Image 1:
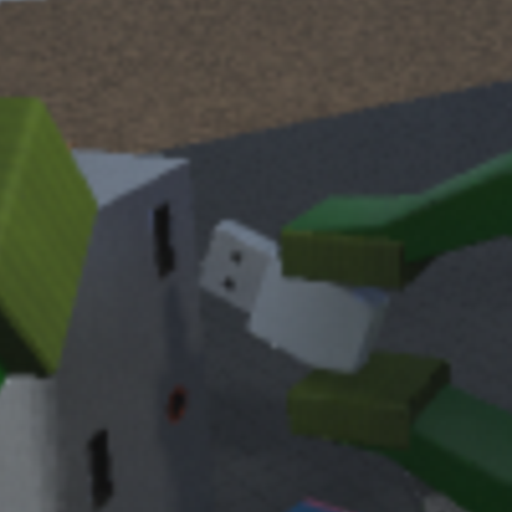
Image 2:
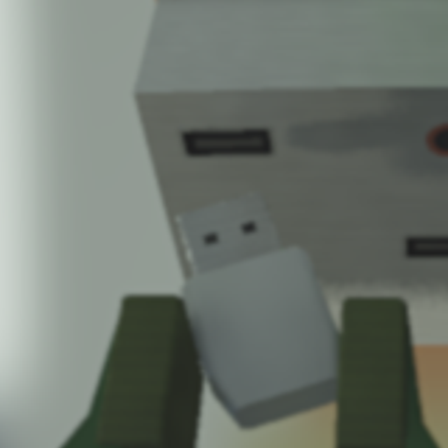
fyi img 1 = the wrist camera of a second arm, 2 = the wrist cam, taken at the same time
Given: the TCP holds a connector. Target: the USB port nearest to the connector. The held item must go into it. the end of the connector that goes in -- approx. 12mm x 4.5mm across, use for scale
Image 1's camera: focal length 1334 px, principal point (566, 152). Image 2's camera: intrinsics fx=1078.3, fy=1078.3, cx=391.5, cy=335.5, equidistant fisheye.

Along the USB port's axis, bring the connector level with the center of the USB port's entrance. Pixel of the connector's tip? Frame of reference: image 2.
(229, 155)

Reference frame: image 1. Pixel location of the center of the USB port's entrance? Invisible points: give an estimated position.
(163, 240)

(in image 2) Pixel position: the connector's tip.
(220, 212)

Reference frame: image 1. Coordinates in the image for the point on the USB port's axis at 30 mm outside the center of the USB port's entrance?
(322, 257)

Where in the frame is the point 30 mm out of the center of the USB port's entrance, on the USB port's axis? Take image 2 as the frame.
(202, 314)

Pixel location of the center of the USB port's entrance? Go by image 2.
(227, 142)

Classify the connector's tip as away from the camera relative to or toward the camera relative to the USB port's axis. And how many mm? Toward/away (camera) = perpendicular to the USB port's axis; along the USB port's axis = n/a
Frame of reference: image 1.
Toward, 2 mm

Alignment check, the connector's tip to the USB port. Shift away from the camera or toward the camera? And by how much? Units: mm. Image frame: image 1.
Away, 2 mm

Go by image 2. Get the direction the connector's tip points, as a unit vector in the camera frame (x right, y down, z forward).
[-0.35, -0.80, 0.48]

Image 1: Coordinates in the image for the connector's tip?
(212, 251)

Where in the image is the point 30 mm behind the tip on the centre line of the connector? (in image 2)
(285, 393)

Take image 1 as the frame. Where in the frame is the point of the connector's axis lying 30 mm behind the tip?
(362, 331)

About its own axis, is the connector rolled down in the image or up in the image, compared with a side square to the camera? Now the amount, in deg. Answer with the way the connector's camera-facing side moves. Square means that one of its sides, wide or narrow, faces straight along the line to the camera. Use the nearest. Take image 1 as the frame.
Unclear from this view: probably between 16° down and 49° down. I'd look again from closer, or from another side.

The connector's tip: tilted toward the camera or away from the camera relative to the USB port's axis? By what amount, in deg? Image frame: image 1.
Toward, 5°

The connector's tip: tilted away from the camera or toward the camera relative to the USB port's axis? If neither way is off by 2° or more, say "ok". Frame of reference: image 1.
Toward

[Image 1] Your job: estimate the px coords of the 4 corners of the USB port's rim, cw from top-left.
(152, 210), (168, 201), (174, 269), (158, 280)

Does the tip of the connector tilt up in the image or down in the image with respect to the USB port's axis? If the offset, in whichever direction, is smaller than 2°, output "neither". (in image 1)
Up

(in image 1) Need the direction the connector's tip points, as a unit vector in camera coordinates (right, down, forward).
[-0.88, -0.43, 0.18]

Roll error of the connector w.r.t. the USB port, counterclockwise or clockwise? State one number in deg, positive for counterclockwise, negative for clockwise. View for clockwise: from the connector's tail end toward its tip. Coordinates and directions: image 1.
-1

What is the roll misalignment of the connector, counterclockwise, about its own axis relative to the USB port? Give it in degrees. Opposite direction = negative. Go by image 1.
-1

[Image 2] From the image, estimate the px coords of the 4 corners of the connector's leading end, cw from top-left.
(176, 214), (260, 189), (263, 210), (181, 234)

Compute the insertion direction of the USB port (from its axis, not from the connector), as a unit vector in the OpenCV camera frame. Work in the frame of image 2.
[0.01, -0.83, 0.56]

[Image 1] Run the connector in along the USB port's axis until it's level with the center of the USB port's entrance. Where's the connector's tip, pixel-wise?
(155, 245)

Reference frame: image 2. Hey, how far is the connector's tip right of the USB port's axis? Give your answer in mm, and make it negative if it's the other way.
1
